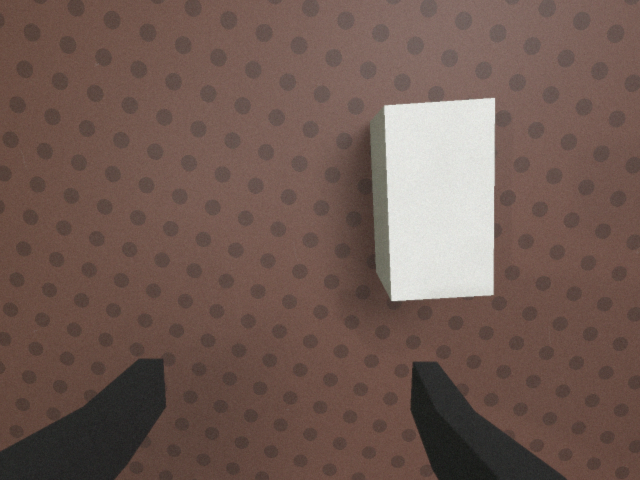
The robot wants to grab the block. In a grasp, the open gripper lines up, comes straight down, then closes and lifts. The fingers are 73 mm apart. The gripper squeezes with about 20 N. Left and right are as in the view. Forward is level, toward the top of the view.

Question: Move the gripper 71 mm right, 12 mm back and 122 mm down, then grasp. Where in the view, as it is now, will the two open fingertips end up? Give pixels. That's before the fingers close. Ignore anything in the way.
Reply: (363, 296) and (485, 297)

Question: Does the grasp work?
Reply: No

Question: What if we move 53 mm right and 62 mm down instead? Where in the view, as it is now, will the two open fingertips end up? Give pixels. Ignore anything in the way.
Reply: (337, 312) and (501, 313)

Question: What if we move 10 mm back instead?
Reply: (167, 414) and (410, 417)

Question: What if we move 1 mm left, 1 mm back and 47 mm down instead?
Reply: (207, 325) and (384, 327)

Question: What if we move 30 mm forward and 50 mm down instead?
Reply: (208, 250) and (387, 252)

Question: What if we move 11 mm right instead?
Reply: (202, 382) and (449, 385)

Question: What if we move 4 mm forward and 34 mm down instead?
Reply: (199, 327) and (392, 329)

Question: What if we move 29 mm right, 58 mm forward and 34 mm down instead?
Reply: (272, 182) and (478, 183)
